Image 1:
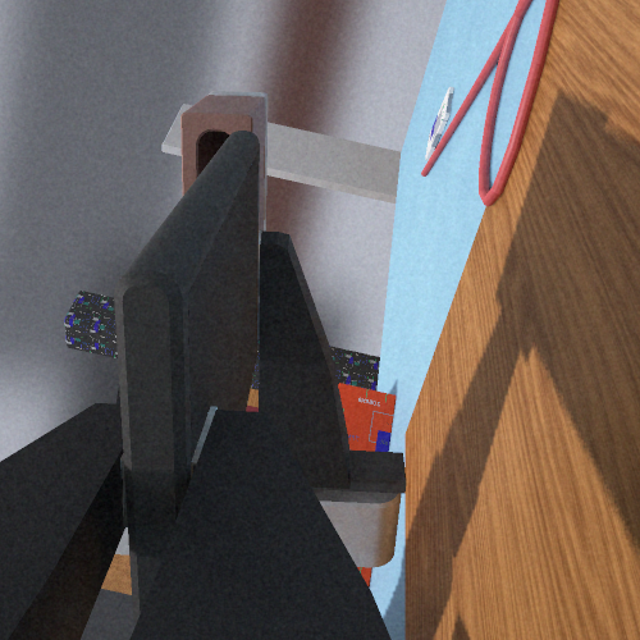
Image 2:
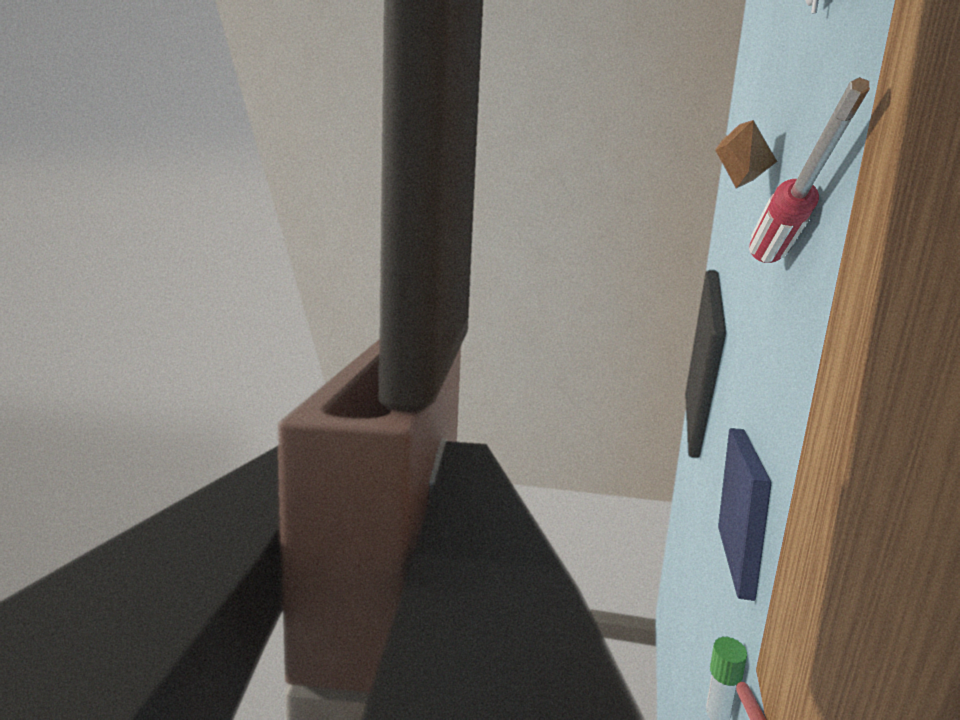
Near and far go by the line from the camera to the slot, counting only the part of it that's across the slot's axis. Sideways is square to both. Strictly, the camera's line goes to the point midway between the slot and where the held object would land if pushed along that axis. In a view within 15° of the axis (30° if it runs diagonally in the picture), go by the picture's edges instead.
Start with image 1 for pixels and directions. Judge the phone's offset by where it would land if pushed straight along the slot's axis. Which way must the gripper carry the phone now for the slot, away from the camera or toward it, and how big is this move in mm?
Away from the camera, 4 mm.
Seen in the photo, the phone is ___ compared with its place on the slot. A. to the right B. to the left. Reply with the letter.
A
